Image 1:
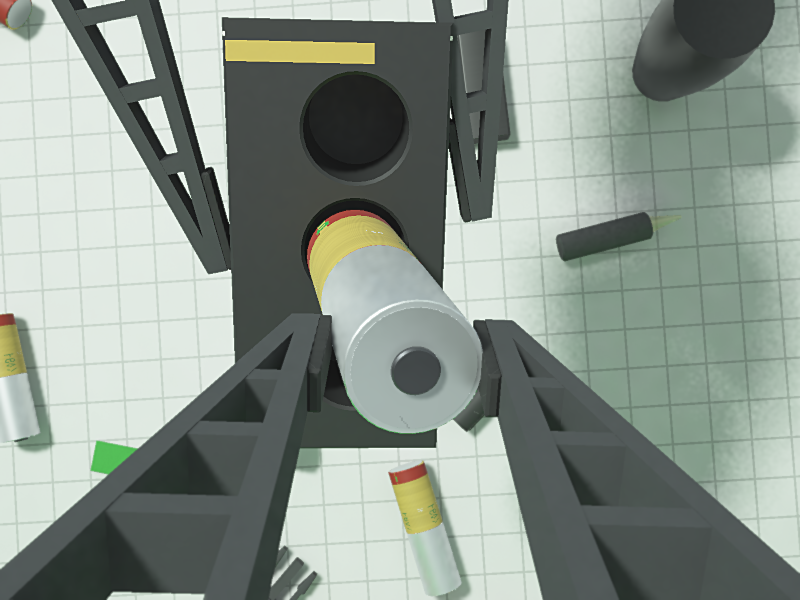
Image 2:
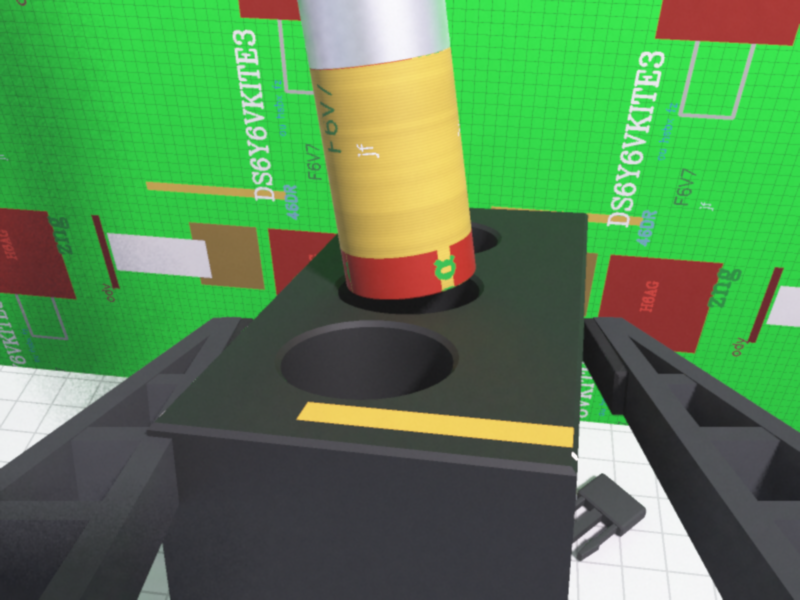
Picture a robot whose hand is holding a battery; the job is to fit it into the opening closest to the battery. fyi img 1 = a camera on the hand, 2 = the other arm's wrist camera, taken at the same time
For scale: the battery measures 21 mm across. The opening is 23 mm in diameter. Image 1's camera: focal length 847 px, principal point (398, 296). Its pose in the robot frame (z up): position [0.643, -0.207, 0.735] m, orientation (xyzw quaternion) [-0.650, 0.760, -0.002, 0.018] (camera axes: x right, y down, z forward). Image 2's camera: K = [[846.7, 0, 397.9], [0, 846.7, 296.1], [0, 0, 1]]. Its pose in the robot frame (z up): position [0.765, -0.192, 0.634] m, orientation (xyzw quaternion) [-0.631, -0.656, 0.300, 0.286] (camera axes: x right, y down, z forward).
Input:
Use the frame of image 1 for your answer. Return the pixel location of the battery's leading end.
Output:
(353, 255)
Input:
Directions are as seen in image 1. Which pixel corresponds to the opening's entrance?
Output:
(355, 251)
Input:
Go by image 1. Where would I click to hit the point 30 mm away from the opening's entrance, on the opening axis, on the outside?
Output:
(355, 291)
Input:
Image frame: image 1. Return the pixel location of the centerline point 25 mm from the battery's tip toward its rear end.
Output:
(370, 286)
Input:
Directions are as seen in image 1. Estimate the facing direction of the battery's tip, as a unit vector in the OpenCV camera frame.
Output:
[-0.18, -0.28, 0.94]
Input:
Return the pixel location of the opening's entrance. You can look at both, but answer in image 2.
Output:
(408, 285)
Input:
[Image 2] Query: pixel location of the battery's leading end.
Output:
(411, 276)
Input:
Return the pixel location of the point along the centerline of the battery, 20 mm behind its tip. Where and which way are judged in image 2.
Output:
(393, 155)
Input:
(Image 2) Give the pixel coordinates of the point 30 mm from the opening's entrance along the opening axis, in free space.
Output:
(407, 97)
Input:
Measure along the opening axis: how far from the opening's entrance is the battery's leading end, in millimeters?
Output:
1 mm
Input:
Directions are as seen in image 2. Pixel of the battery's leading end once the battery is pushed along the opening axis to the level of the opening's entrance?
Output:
(411, 284)
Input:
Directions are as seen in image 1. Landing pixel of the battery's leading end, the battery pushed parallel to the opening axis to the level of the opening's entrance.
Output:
(353, 254)
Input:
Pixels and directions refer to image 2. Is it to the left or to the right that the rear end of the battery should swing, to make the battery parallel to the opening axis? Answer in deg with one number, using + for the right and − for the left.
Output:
7
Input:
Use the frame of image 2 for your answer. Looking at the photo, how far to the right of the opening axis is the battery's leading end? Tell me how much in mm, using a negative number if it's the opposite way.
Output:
0
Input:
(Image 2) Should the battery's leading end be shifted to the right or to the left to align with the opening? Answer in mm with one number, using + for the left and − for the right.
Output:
0
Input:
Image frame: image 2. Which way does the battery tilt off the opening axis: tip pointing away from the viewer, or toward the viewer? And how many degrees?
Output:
0°
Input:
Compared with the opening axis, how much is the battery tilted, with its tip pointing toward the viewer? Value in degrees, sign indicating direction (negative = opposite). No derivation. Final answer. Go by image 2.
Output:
0
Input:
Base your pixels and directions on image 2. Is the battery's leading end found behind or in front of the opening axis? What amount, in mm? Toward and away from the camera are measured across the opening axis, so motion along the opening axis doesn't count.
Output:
behind, 1 mm
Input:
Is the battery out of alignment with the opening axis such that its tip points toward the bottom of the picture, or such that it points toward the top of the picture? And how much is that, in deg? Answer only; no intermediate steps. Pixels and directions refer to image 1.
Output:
down, 1°
